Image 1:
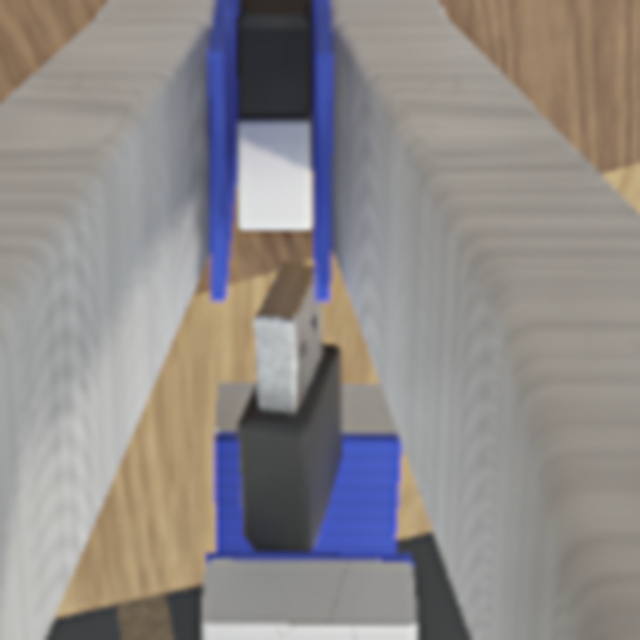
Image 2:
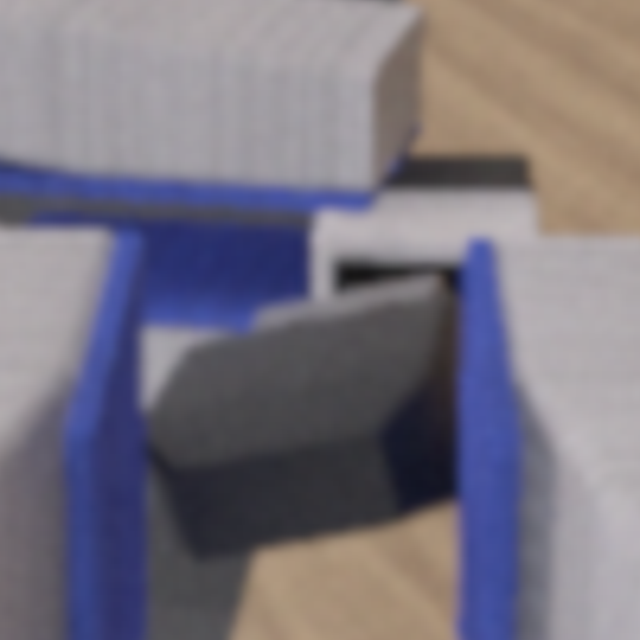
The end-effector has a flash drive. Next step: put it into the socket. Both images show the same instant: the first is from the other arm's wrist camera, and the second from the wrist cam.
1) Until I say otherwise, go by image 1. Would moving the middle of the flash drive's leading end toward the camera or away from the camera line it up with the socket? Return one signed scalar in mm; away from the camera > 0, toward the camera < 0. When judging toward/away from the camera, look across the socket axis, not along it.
4
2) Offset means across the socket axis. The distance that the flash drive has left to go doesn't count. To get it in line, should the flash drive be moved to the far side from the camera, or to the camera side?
To the far side from the camera, 4 mm.
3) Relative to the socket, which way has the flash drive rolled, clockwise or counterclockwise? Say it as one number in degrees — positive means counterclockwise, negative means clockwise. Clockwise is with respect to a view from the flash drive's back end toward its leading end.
14
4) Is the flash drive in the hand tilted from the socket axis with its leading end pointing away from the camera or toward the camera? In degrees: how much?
Away, 5 degrees
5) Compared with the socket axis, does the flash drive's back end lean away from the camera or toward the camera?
Toward
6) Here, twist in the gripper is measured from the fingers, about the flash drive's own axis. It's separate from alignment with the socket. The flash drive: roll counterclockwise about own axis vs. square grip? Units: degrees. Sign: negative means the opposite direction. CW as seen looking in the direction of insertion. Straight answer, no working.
14
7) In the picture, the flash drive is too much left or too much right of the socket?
Too much right
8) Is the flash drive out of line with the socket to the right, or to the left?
right
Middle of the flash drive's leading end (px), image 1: (287, 289)
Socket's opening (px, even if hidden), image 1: (276, 188)
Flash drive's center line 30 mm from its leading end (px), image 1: (295, 508)
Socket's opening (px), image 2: (425, 297)
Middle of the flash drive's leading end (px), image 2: (357, 324)
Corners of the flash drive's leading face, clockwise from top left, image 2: (259, 309), (441, 272), (457, 339), (275, 375)
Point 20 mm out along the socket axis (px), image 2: (422, 394)
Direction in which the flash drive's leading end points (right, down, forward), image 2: [0.13, -0.27, 0.95]
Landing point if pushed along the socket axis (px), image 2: (362, 276)
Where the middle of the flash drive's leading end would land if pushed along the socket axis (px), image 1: (288, 210)
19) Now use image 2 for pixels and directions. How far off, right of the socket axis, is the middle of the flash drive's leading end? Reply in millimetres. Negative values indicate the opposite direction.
-4
